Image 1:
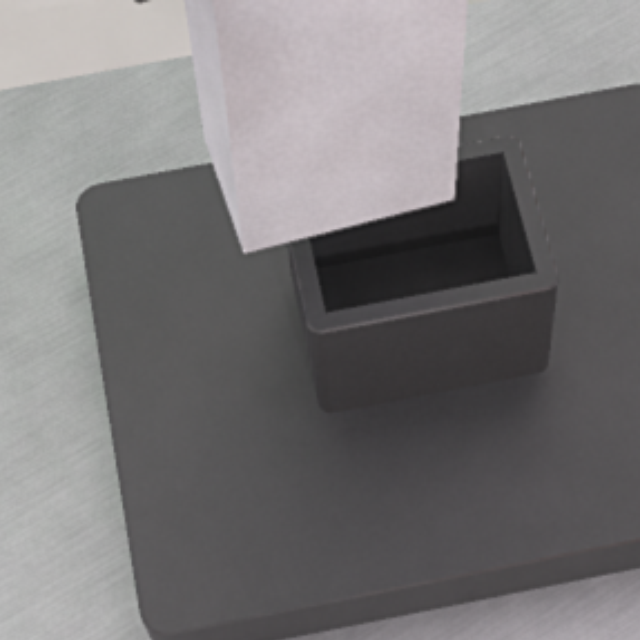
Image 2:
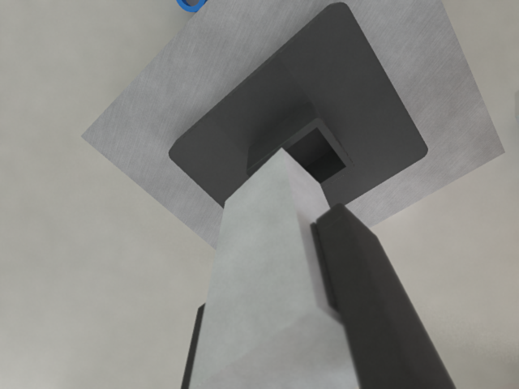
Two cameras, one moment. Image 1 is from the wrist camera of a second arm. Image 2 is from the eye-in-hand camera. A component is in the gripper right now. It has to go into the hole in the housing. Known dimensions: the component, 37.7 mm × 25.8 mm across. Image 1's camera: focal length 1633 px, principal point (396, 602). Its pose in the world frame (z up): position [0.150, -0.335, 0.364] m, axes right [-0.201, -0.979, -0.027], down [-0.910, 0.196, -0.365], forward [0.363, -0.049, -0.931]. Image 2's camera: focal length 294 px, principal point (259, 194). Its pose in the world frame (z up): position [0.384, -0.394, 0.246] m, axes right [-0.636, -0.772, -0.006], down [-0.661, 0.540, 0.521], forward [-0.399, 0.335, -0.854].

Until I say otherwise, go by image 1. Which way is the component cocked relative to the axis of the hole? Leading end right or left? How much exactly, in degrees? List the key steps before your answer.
Leading end at (328, 168)
30 mm back along its center line: (322, 45)
If it were straight, that would be at (315, 51)
The difference has a component of 7.7 px right
At about 6.35 px/mm, that's 7.7 / 6.35 = 1.2 mm
Its tail end leans asin(1.2 / 30) = 2° that way, so its leading end points left
So: Left, 2 degrees

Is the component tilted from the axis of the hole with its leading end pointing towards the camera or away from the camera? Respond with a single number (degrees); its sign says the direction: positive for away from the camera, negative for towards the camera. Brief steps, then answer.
Leading end at (328, 168)
30 mm back along its center line: (322, 45)
If it were straight, that would be at (315, 51)
The difference has a component of 6.3 px away from the camera
At about 5.11 px/mm, that's 6.3 / 5.11 = 1.2 mm
Its tail end leans asin(1.2 / 30) = 2° that way, so its leading end points towards the camera
So: -2

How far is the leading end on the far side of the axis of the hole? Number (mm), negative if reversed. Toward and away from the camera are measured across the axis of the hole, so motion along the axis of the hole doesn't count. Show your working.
Image 1: leading end at (328, 168), hole at (416, 230)
Image 2: leading end at (271, 192), hole at (299, 170)
Let g be the gap along the axis, d the offset away from image 1's camera, and s the offset to the right in image 1
s ≈ -14.9 mm
In image 1 it looks 11.1 mm out along the axis: 0.56 g + 0.83 d + 0.04 s = 11.1
In image 2 it looks 7.2 mm out along the axis: 0.46 g - 0.86 d - 0.23 s = 7.2
Solving: g = 15.3 mm, d = 3.8 mm
So: +3.8

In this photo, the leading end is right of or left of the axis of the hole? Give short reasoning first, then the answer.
Leading end at (328, 168), hole at (416, 230)
Gap along the axis ≈ 15.1 mm
Pushed straight in, it lands at (333, 218)
Its miss has a component of 81.7 px left
Scale that way ≈ 5.47 px/mm
Offset = 81.7 / 5.47 = 14.9 mm
So: Left

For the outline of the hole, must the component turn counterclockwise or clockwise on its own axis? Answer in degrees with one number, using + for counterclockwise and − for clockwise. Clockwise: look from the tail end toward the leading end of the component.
-6

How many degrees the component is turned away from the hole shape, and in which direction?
6° counterclockwise

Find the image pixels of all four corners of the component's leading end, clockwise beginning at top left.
(204, 137), (407, 87), (454, 199), (244, 253)

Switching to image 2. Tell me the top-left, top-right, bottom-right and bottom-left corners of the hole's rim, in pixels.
(254, 173), (317, 127), (346, 166), (285, 206)

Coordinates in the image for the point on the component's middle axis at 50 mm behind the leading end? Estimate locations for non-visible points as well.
(278, 264)

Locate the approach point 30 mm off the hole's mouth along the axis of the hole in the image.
(307, 201)

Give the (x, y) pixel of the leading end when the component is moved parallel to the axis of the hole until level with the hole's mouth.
(270, 177)
